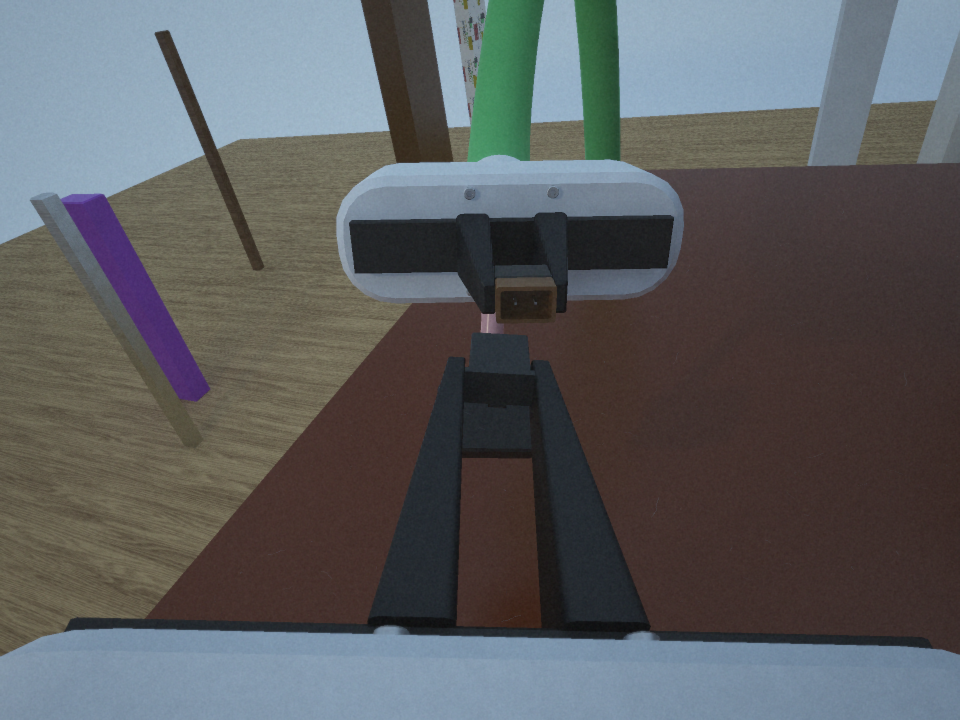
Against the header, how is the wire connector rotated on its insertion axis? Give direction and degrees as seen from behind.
Clockwise 4°

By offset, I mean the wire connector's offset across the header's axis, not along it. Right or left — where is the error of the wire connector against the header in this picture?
Left

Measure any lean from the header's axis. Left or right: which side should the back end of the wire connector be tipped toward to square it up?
Right

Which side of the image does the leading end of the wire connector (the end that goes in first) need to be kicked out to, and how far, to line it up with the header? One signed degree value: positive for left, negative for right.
3°

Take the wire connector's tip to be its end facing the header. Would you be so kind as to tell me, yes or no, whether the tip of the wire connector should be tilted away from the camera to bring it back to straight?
Yes

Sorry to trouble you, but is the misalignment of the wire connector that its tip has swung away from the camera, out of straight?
No

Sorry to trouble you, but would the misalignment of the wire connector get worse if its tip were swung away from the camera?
No

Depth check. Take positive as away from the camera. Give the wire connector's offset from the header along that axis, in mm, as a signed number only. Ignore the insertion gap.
+3.2

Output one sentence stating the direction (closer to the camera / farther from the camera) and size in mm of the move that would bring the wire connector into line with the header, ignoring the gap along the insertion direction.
Move it 3.2 mm closer to the camera.
